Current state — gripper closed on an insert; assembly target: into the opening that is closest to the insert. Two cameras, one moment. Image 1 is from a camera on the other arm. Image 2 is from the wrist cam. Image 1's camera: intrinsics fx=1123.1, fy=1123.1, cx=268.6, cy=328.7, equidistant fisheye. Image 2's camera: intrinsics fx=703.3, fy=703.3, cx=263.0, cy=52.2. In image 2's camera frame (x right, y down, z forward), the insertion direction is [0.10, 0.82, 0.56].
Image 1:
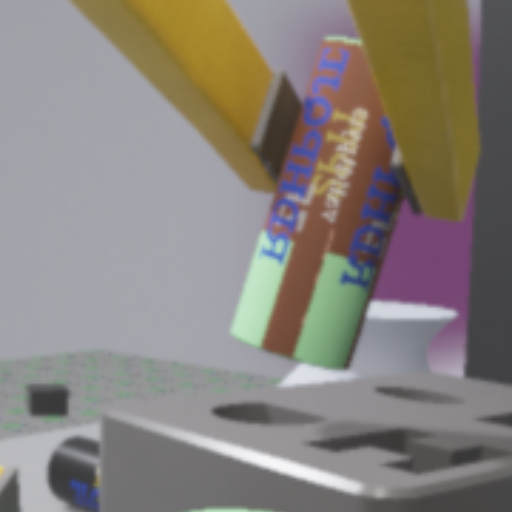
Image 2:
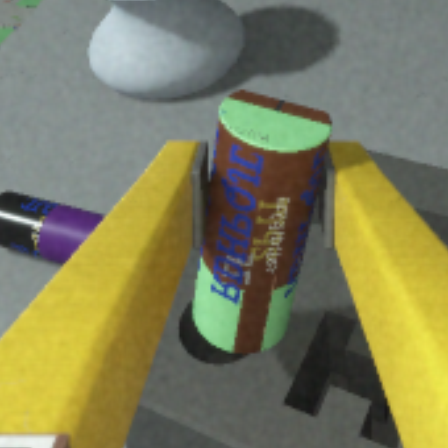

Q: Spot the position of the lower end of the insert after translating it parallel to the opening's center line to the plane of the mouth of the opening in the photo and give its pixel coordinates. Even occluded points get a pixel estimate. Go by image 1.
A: [286, 423]
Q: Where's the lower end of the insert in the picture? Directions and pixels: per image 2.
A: [240, 314]
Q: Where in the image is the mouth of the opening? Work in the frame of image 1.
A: [270, 413]
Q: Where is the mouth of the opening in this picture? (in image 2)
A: [223, 322]
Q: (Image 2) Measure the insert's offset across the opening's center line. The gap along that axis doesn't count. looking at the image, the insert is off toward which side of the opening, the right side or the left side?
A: the right side
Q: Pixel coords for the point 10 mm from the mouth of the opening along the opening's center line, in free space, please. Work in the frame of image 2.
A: [217, 298]
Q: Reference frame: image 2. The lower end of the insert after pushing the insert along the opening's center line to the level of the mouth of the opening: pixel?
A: [247, 347]
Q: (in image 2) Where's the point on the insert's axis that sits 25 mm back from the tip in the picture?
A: [255, 234]
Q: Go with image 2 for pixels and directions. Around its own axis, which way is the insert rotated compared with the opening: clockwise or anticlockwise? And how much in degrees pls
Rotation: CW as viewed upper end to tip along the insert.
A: 10° anticlockwise
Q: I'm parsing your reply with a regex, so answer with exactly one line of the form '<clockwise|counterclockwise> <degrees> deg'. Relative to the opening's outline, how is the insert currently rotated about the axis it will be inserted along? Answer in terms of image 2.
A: counterclockwise 10 deg
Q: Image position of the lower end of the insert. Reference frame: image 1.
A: [289, 352]
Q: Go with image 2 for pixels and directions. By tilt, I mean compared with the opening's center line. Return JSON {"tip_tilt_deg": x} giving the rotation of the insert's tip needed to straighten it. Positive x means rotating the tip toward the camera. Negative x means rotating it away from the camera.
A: {"tip_tilt_deg": -3}
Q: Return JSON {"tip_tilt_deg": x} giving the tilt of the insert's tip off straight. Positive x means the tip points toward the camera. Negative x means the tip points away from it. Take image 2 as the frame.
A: {"tip_tilt_deg": 3}
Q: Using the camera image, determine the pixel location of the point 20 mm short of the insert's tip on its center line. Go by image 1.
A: [322, 247]
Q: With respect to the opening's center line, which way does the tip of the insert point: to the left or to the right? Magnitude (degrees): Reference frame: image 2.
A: 15° left
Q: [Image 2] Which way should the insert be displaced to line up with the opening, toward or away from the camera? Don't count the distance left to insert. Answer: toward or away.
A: away
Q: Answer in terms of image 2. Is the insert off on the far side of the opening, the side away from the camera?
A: No
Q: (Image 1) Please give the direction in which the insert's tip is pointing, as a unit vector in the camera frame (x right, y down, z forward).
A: [-0.30, 0.95, 0.10]
